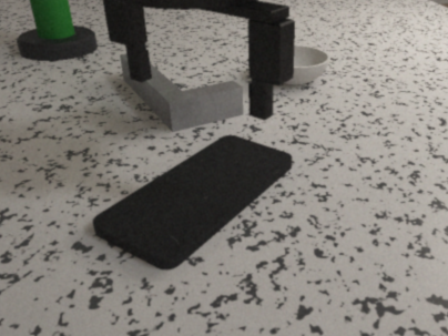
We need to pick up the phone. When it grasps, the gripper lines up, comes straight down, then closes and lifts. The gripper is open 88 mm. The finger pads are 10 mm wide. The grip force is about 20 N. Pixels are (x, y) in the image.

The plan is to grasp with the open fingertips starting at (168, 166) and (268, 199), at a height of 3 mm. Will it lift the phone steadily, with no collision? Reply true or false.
true
